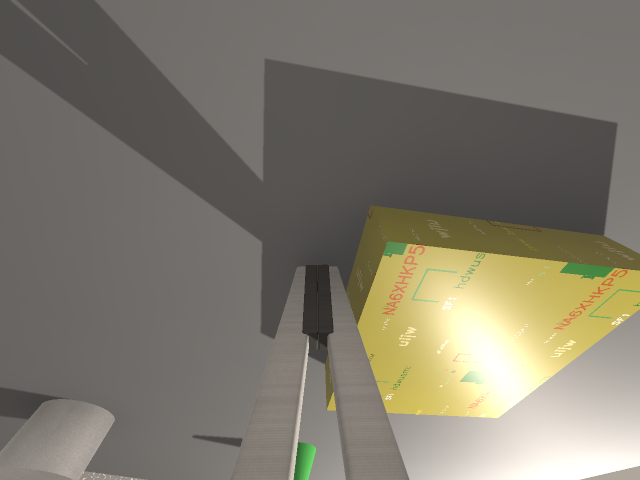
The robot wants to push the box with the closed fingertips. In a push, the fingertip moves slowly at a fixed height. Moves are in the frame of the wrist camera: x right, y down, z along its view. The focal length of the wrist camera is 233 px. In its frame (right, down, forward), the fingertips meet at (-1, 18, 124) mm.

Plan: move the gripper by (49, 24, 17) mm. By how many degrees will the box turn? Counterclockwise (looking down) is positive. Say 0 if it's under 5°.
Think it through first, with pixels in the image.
The push goes from (317, 273) to (399, 309).
In the image, it goes mostly right.
The center of mass is at (447, 334). Projected to the push's height, it's at (441, 322).
The push's line passes through the center of mass.
Pushing right, through the center of mass, slides it with almost no turn.
Answer: 0

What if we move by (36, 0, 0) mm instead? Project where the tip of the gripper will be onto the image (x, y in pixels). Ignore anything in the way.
(384, 273)

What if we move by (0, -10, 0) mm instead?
(317, 254)
